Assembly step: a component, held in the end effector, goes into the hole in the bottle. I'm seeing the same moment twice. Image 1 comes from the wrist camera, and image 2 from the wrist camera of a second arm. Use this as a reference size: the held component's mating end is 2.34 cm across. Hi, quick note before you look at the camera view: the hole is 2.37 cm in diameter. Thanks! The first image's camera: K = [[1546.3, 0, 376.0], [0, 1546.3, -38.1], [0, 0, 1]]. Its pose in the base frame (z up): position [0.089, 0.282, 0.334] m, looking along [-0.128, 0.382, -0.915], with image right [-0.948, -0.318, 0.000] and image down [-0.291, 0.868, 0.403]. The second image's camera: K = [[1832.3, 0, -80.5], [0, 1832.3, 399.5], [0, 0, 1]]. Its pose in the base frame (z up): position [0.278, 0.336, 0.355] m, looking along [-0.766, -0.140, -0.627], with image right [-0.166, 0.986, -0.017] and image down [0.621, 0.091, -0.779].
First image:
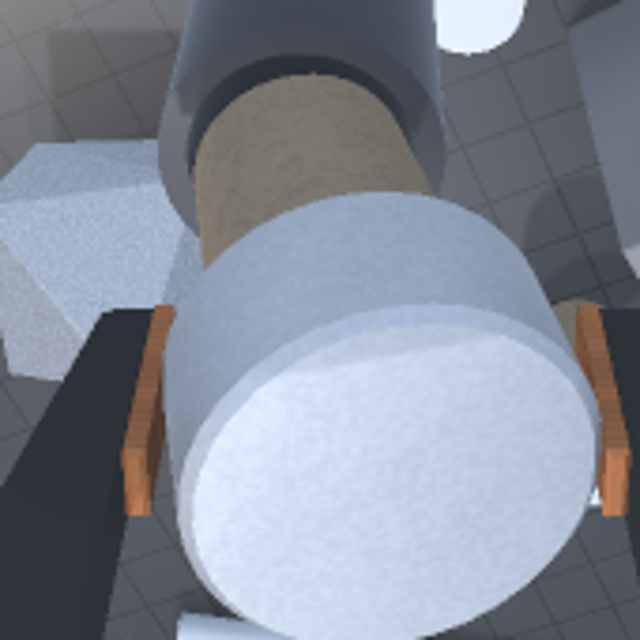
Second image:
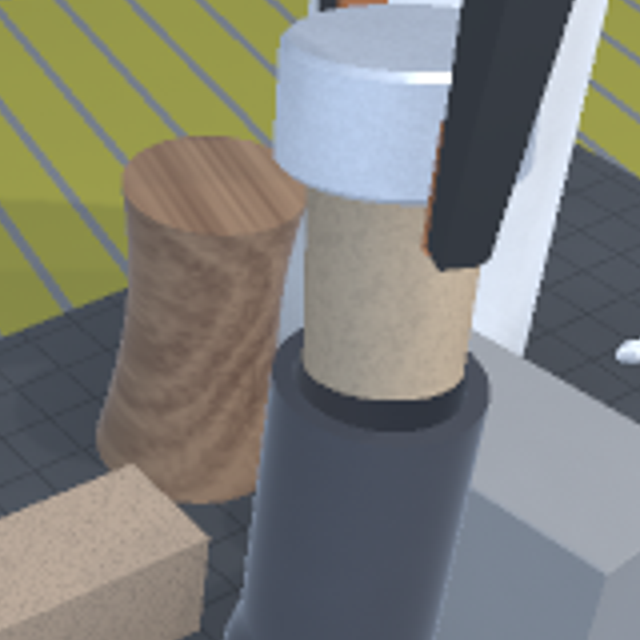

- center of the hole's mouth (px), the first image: (301, 156)
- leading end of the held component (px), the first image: (300, 168)
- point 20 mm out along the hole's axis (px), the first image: (291, 270)
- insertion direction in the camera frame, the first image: [0.00, -0.40, 0.92]
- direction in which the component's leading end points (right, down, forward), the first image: [-0.20, -0.41, 0.89]
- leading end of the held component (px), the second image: (382, 364)
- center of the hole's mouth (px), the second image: (380, 378)
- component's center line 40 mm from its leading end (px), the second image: (407, 83)
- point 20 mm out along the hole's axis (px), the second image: (401, 258)
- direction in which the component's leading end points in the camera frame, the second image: [0.03, 0.89, 0.46]
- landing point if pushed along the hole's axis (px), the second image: (380, 378)
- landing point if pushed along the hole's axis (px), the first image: (301, 156)

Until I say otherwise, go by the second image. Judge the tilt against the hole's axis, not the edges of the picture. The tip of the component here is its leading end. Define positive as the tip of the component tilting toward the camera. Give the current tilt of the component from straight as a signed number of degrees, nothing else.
10.9

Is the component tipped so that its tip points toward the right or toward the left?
Its tip points toward the right.

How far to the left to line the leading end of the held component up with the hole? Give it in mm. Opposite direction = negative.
0.0

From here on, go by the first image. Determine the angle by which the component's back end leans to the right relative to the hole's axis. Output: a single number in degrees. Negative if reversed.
11.7
